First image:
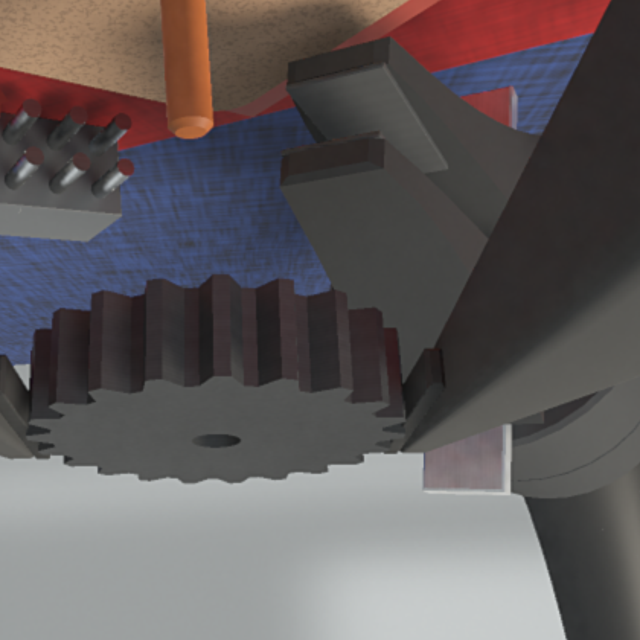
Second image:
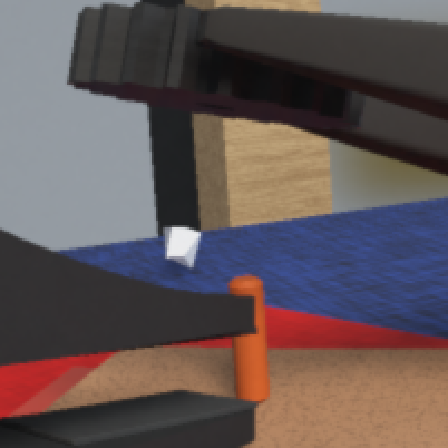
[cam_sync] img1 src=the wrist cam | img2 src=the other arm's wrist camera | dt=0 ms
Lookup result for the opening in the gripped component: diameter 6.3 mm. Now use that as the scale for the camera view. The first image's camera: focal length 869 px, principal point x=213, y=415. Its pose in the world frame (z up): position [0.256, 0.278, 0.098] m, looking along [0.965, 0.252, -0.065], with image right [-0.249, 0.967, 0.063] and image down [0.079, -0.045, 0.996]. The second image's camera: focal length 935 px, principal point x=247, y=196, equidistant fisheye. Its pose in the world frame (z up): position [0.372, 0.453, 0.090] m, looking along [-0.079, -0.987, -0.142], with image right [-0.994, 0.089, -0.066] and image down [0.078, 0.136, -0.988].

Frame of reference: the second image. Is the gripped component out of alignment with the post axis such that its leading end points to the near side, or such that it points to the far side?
near side
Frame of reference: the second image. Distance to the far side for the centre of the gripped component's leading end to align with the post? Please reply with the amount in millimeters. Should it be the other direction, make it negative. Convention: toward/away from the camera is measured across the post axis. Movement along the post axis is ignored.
2.3
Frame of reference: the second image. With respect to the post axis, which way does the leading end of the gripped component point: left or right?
left
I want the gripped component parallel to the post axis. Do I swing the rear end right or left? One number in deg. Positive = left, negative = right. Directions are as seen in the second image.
12
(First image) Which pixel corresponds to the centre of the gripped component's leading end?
x=215, y=357
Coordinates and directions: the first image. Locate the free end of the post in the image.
x=191, y=132
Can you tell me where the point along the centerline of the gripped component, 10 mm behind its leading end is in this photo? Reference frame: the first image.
x=216, y=431
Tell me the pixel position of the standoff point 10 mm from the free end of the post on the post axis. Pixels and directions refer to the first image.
x=195, y=209
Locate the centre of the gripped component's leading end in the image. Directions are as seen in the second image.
x=214, y=106
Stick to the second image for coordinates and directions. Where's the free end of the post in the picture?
x=245, y=278
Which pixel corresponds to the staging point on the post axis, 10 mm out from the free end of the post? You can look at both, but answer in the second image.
x=240, y=218
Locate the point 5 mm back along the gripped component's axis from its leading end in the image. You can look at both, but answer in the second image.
x=219, y=75
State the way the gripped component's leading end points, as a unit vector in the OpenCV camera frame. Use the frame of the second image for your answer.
[-0.15, 0.99, 0.01]
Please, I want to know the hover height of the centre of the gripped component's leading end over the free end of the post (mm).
28.5
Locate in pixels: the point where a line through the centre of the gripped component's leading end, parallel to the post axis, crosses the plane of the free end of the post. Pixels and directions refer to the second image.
x=227, y=283
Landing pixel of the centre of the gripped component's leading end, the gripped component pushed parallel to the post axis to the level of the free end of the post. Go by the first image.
x=201, y=142
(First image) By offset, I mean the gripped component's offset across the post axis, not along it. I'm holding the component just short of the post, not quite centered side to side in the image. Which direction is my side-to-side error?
Rightward.
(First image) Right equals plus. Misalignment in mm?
1.3 mm
